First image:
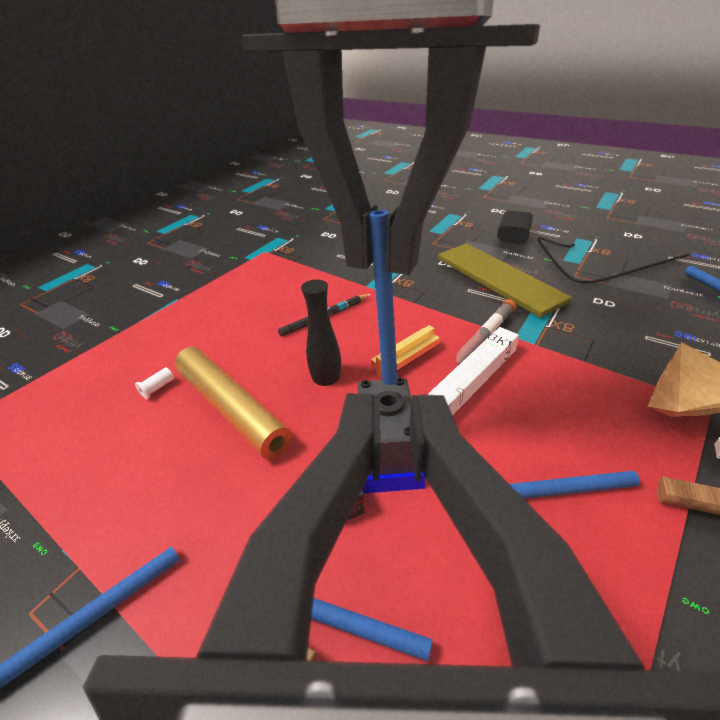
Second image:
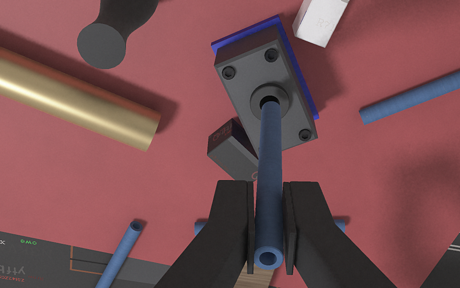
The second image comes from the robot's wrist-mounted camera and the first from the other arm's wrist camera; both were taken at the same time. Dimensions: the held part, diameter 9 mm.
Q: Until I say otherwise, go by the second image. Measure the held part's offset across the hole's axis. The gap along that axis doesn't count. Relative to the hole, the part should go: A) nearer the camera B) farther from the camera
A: B
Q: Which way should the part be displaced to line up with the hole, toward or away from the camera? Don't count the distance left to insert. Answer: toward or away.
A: away
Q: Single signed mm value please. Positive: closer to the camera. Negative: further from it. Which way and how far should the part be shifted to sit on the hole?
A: -3.2
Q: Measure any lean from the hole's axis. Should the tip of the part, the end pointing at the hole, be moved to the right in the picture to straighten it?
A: No
